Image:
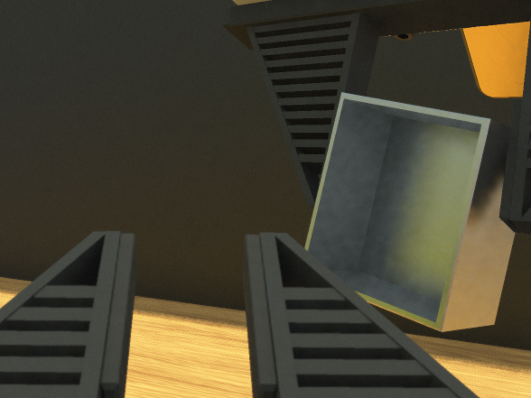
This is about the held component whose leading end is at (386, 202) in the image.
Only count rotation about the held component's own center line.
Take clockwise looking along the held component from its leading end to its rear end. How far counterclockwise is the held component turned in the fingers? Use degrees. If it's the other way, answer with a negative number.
-11.4

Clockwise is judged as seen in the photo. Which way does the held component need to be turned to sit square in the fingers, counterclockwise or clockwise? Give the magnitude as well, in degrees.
11.4° counterclockwise

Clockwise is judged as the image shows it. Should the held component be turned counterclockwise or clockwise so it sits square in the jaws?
Counterclockwise
